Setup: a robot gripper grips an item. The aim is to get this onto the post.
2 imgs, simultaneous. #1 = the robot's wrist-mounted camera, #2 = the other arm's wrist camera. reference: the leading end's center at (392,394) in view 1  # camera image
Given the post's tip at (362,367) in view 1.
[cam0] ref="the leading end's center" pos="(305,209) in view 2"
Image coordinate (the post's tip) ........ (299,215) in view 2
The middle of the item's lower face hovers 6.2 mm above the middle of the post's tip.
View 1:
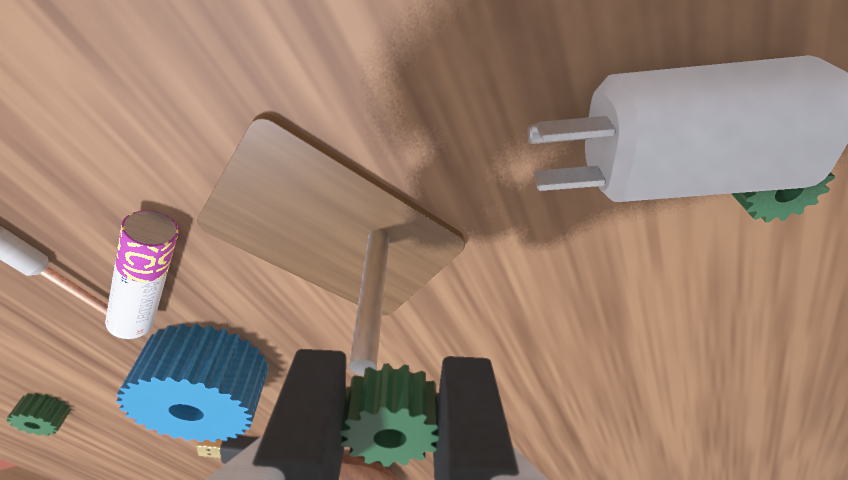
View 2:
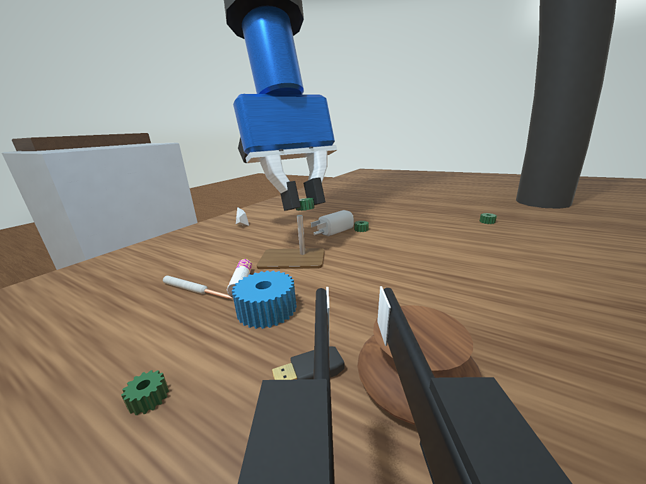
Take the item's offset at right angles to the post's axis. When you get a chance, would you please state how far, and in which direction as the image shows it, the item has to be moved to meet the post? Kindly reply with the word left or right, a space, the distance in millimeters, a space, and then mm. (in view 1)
left 7.1 mm
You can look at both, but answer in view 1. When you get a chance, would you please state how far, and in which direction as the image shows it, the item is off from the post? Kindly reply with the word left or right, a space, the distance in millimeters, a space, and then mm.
right 7.1 mm
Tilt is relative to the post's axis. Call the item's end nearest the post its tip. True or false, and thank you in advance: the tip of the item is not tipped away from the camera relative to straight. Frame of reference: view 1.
False
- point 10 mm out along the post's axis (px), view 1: (357,408)
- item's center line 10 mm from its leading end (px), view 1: (390,436)
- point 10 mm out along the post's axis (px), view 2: (298,206)
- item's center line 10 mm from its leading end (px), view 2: (304,199)
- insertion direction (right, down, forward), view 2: [0.04, 0.92, 0.39]
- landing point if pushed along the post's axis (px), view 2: (305,214)
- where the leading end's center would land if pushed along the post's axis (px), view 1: (393,369)
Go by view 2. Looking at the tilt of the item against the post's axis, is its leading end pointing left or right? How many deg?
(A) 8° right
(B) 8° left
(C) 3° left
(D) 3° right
D
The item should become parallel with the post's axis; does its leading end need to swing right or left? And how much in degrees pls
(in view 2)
left, 3°
